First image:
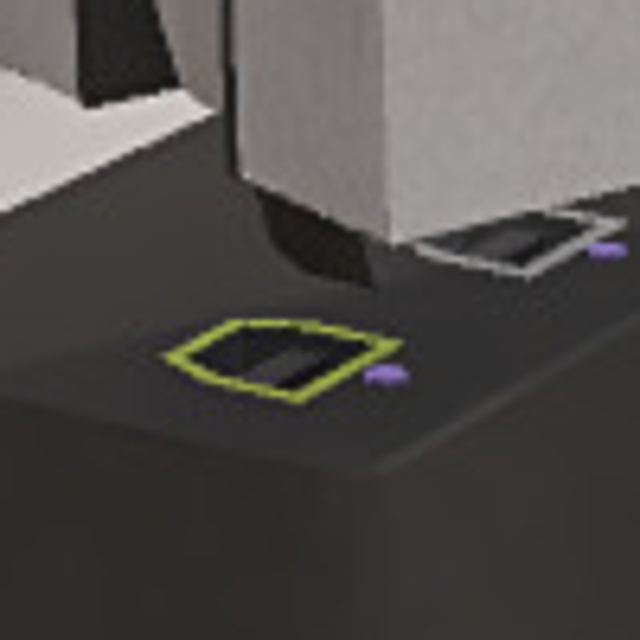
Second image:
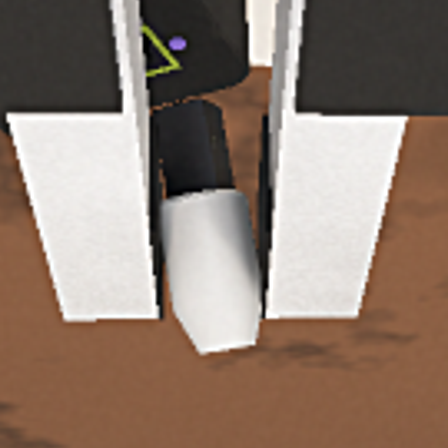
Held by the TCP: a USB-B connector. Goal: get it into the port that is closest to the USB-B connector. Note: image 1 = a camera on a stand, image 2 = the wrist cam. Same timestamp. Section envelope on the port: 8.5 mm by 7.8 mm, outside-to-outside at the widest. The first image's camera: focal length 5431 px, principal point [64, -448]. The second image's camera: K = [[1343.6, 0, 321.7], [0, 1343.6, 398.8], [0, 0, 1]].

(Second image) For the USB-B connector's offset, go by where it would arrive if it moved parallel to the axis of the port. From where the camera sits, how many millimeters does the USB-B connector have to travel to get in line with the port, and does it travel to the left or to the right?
7 mm, to the left
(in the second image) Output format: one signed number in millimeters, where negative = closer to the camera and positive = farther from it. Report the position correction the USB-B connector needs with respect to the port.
1
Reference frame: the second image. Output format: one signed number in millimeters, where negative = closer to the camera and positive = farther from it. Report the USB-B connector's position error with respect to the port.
-1
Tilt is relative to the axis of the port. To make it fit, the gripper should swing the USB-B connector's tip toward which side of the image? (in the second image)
Right
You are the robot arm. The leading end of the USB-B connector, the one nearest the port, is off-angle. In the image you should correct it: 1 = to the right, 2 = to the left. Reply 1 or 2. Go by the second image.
1
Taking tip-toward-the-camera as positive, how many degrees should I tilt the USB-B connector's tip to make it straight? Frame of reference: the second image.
-21.3 degrees
